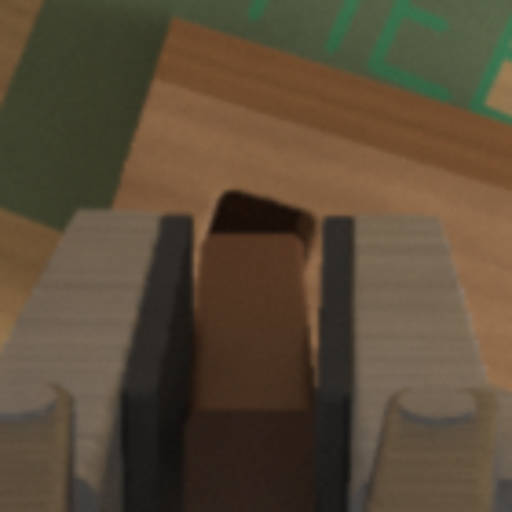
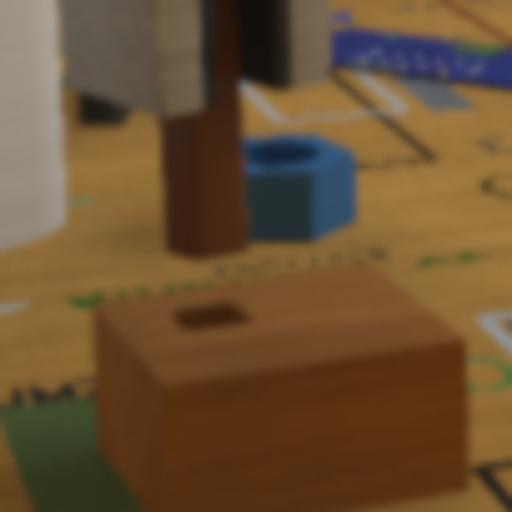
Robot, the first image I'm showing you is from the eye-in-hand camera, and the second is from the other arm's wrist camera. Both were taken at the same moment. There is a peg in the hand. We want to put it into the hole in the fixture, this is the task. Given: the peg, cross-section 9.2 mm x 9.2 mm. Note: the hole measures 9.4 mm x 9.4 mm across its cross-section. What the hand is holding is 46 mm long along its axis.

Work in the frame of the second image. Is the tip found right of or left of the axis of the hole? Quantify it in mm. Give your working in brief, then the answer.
Tip at [207, 251], hole at [209, 315]
Gap along the axis ≈ 9.4 mm
Pushed straight in, it lands at [209, 315]
Its miss has a component of 0.2 px left
Scale that way ≈ 7.14 px/mm
Offset = 0.2 / 7.14 = 0.0 mm
So: 0.0 mm

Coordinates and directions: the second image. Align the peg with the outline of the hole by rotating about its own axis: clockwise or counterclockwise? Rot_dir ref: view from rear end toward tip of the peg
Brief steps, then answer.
Across its tip, its midline runs from [180, 257] to [234, 246]
Matched to the hole, that would run from [175, 255] to [238, 248]
So it's rolled about 17° counterclockwise
So: Clockwise

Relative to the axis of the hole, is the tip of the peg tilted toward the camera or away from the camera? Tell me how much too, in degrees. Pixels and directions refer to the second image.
Toward, 6°

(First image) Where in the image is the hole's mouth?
[255, 247]

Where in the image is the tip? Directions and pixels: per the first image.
[251, 283]

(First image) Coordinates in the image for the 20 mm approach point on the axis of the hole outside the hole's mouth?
[245, 330]

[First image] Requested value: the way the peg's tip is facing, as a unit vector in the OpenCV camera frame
[-0.07, -0.20, 0.98]

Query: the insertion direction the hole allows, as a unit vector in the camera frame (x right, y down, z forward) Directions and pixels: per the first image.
[-0.02, -0.29, 0.96]

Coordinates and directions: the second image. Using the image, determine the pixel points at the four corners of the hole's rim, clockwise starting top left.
[167, 309], [231, 300], [252, 321], [187, 330]

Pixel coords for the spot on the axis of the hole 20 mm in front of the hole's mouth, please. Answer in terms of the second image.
[204, 179]

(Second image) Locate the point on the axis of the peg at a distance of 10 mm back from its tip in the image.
[203, 181]

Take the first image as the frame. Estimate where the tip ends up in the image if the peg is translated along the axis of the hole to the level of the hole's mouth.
[255, 246]

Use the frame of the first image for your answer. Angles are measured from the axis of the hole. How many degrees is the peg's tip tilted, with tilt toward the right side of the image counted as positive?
-2°

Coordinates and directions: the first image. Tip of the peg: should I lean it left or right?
Right.

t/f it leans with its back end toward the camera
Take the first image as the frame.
true

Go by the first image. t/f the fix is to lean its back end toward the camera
false
